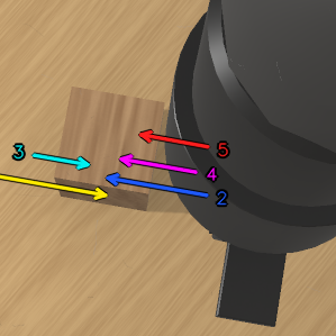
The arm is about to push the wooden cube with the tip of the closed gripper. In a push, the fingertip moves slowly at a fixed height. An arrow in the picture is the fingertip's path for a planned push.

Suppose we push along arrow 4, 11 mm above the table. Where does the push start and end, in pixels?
From [195, 172] to [121, 159]

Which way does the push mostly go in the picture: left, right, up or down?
left

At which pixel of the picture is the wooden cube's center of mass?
[110, 151]

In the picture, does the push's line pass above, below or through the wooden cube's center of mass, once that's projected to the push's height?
Through it

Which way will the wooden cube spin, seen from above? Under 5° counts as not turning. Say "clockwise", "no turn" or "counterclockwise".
no turn
